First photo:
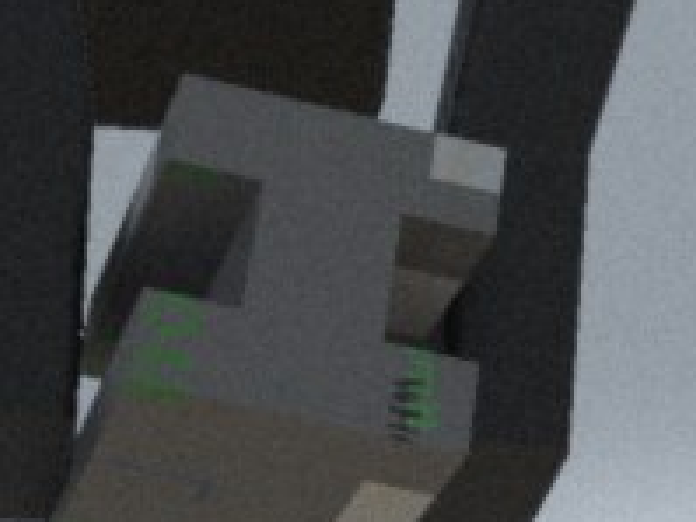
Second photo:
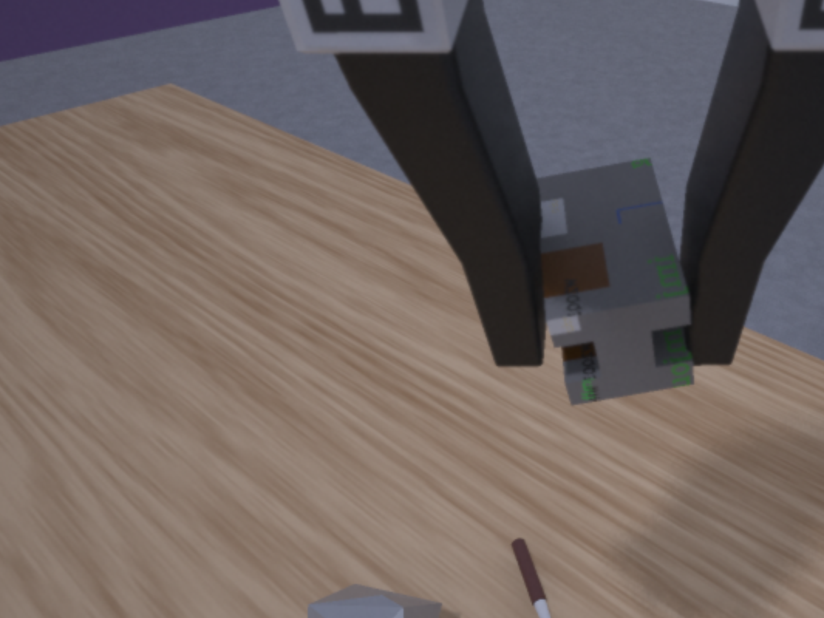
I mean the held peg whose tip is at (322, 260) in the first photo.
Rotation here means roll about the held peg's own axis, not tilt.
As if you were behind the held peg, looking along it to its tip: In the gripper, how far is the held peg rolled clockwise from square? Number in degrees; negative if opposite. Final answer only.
-7.0
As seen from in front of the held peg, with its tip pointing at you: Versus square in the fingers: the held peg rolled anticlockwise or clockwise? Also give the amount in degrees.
clockwise, 7.0°
